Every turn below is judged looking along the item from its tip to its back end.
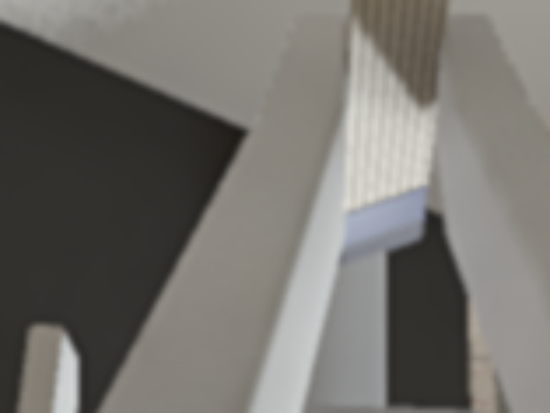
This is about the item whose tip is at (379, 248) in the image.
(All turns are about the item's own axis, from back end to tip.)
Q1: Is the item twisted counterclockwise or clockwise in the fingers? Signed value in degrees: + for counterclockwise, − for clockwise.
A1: -23
